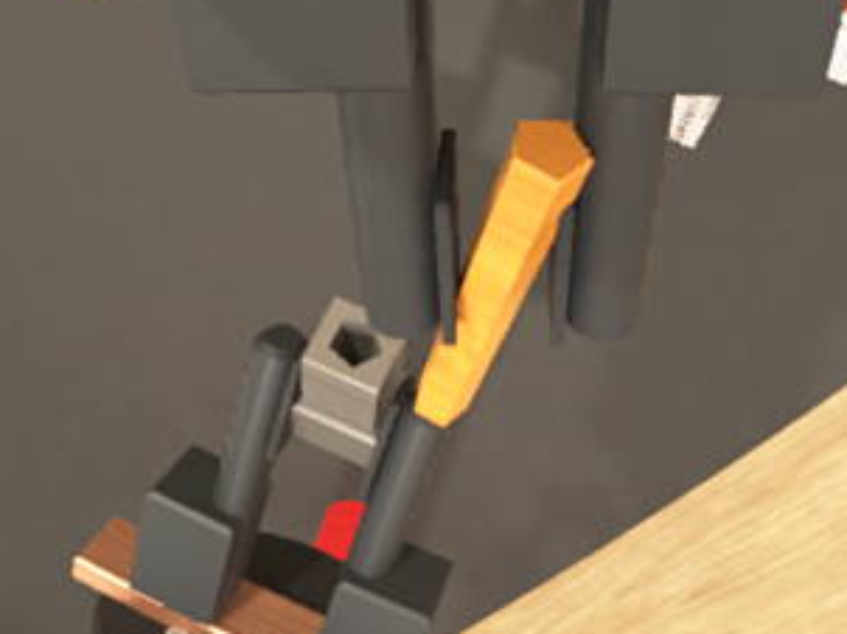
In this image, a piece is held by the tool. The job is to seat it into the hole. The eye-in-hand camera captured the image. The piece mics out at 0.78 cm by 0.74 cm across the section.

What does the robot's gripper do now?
Tilt the piece's tail end 3 degrees to the left, pivoting on its tip. Roll it 12 degrees clockwise, as seen from its tail end. Move the piece 14.4 mm to the left and 12.9 mm further from the camera. Then slide it straight in.

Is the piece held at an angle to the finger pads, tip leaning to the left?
Yes
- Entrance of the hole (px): (356, 342)
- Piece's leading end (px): (439, 401)
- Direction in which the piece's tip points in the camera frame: [-0.26, 0.48, 0.84]
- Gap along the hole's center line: 12.1 mm
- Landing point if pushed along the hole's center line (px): (431, 430)
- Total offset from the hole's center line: 19.3 mm
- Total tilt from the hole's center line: 3 degrees
